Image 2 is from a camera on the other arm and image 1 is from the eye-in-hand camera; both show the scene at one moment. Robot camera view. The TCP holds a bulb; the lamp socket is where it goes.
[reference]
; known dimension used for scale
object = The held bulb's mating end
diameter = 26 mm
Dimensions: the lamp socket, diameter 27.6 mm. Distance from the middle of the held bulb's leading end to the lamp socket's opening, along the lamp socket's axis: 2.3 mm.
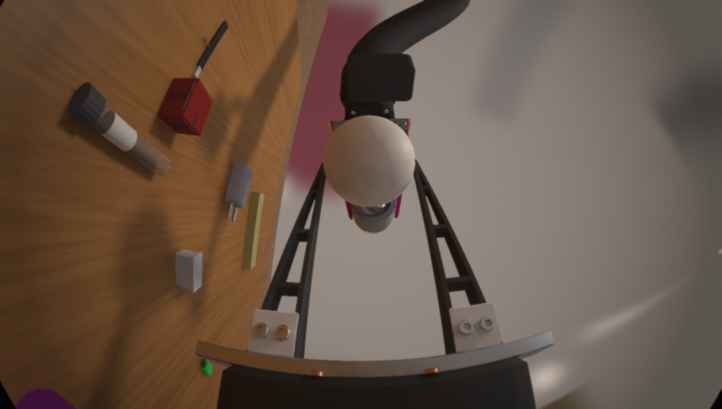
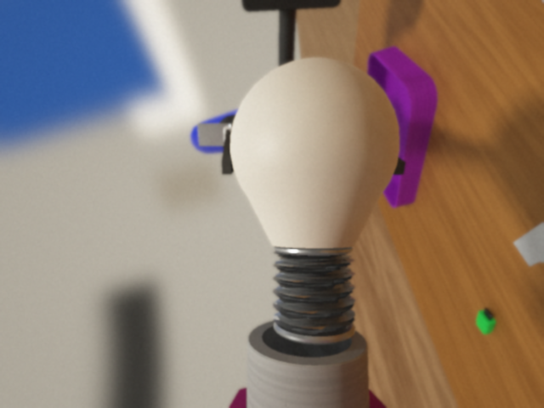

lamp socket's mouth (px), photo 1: [373, 200]
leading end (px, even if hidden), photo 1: [370, 199]
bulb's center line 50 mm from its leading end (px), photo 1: [369, 167]
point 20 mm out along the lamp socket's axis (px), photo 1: [373, 189]
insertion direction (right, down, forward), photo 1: [0.04, 0.42, 0.91]
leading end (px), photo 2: [313, 328]
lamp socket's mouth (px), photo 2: [306, 336]
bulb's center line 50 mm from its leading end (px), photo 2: [311, 170]
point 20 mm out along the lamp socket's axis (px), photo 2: [305, 271]
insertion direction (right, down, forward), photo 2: [0.00, 1.00, -0.07]
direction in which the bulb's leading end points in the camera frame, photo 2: [0.00, 1.00, -0.08]
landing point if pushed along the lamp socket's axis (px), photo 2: [313, 336]
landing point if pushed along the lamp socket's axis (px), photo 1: [370, 200]
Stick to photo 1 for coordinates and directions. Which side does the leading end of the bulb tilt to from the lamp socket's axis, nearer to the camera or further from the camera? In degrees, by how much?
further, 1 deg
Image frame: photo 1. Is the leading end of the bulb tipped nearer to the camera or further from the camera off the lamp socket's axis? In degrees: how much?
further, 1 deg
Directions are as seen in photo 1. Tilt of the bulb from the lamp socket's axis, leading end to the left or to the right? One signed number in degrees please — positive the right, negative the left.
0
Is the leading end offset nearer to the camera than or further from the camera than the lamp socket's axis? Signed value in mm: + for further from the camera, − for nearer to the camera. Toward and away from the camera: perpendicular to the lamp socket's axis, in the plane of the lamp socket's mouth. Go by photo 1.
0
